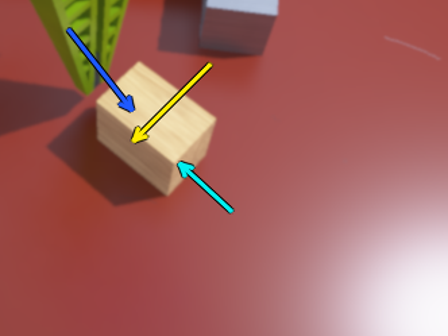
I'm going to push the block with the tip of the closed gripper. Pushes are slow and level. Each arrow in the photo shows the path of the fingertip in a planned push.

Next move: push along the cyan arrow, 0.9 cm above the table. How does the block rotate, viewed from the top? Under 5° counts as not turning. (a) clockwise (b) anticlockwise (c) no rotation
c
